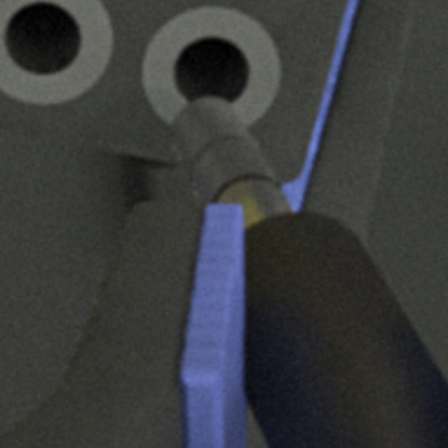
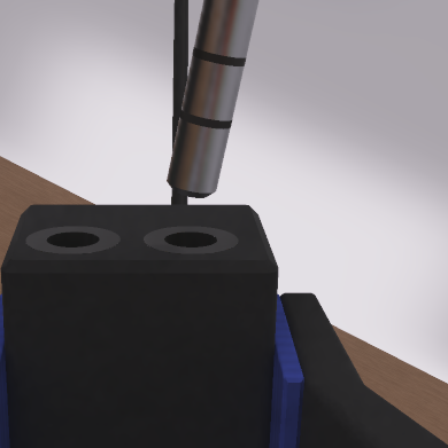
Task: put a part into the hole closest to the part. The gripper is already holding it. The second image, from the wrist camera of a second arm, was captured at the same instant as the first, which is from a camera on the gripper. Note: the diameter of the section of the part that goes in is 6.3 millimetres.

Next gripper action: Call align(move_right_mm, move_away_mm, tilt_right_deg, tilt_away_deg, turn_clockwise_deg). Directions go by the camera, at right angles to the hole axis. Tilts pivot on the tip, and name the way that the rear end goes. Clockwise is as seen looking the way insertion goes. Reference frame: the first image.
align(1.1, -2.3, -10, -4, 0)
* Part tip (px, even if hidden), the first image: [204, 126]
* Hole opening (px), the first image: [211, 72]
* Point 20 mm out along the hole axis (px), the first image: [220, 158]
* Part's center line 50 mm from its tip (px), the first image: [363, 427]
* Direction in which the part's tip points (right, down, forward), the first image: [-0.22, -0.48, 0.85]
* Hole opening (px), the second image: [190, 239]
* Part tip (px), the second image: [189, 192]
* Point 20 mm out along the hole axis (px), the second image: [193, 83]
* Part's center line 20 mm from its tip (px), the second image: [224, 30]
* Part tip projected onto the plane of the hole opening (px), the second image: [189, 245]
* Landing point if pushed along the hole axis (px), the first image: [201, 98]

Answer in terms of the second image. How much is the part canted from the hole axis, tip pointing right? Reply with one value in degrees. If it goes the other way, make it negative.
-11

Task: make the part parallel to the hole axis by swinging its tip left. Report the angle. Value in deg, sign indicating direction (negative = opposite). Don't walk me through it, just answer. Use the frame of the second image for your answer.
-11
